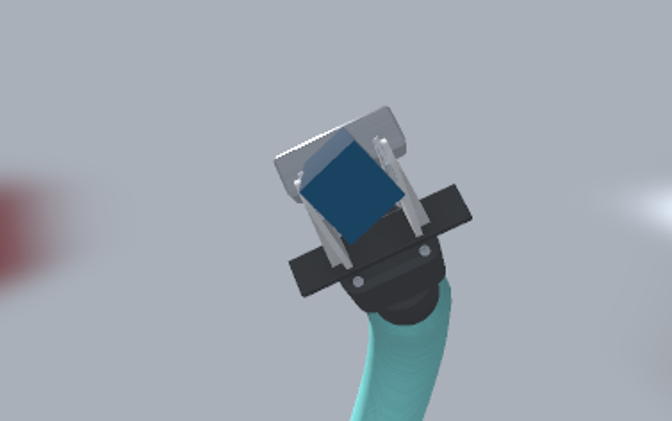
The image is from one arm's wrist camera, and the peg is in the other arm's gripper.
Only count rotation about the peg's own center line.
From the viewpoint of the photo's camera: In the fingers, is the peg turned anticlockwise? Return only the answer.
Yes

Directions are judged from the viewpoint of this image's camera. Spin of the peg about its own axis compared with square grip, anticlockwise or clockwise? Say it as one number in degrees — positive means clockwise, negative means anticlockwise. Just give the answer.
-18

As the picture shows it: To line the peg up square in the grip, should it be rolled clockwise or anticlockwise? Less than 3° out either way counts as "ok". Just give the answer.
Clockwise
